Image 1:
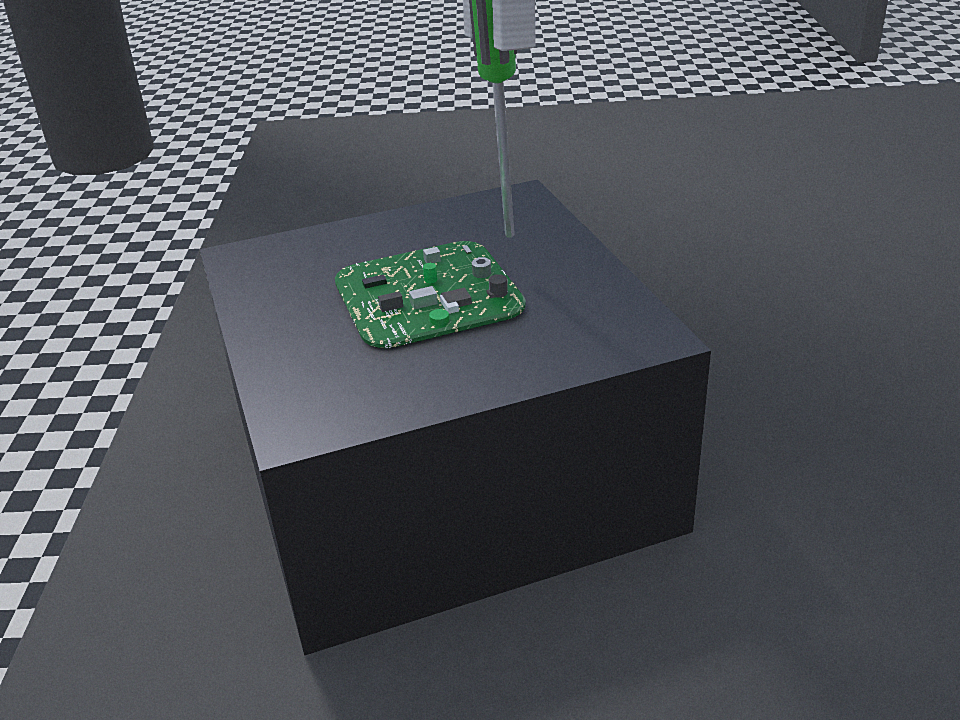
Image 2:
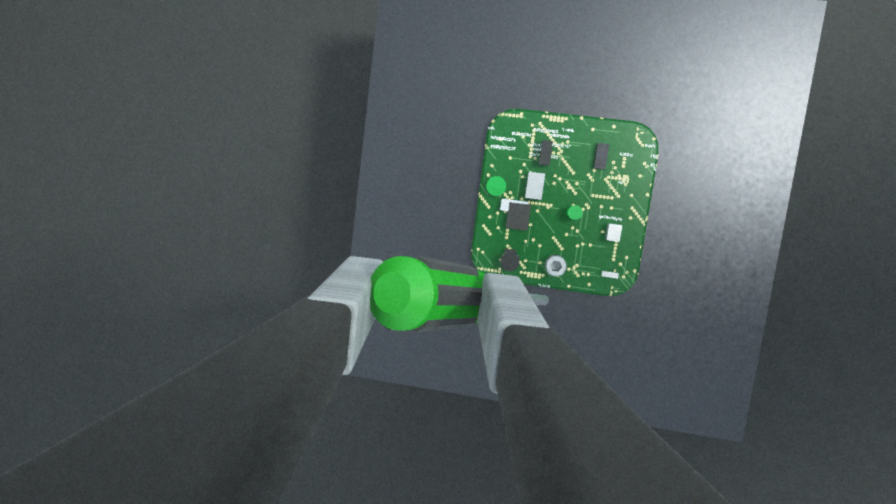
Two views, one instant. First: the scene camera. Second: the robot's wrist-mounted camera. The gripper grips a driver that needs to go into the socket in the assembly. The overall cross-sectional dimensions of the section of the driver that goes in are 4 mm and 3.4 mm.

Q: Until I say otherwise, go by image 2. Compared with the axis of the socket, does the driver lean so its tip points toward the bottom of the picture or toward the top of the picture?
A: down

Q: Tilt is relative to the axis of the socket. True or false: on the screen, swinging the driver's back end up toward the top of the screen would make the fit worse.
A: True

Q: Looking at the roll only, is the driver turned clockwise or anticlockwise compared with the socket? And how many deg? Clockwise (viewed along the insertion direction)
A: 0°

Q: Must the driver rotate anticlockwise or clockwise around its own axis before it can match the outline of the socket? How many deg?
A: 0°

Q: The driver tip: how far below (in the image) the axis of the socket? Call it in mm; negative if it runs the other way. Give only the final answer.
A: 11

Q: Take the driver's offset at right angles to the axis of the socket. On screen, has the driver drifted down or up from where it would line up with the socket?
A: Down

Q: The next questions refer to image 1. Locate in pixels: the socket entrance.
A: (481, 261)

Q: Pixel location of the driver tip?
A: (509, 234)

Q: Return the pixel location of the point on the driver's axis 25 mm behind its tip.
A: (506, 190)

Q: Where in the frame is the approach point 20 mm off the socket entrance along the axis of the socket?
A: (478, 218)

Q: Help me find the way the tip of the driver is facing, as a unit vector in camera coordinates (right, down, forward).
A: [0.08, 0.60, 0.80]

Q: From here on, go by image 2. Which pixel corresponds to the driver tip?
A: (544, 300)

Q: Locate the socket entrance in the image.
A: (556, 266)

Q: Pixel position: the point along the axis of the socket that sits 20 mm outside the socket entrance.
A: (559, 272)

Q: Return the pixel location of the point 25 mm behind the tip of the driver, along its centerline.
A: (527, 299)

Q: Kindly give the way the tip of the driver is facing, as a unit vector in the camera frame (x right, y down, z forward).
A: [0.38, 0.08, 0.92]

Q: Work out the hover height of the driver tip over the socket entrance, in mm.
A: 11

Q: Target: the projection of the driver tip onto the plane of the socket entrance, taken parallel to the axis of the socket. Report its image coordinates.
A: (542, 295)

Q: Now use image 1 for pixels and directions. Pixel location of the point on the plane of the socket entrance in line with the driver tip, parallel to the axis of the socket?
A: (510, 259)
